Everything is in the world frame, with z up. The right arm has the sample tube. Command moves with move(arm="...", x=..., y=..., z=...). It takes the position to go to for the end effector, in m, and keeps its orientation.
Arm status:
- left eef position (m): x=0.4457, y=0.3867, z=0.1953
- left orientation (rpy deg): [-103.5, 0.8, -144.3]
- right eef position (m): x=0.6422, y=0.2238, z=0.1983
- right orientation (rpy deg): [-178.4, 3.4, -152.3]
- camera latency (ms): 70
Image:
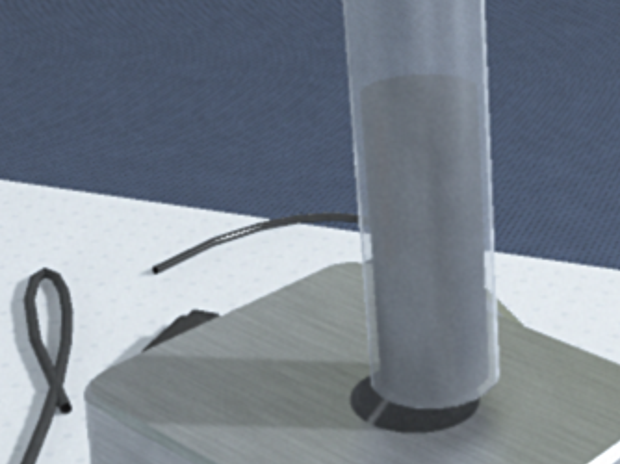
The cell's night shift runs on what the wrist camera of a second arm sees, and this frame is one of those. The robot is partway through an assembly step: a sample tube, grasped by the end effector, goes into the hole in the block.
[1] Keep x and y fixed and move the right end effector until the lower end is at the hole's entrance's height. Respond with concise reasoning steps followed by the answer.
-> Now at x=0.6422, y=0.2238, z=0.1983
Move by x=0.0000, y=0.0000, z=-0.0043
x: 0.6422 + 0.0000 = 0.6422
y: 0.2238 + 0.0000 = 0.2238
z: 0.1983 - 0.0043 = 0.1940
Answer: move(arm="right", x=0.6422, y=0.2238, z=0.1940)
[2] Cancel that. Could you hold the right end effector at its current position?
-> move(arm="right", x=0.6422, y=0.2238, z=0.1983)
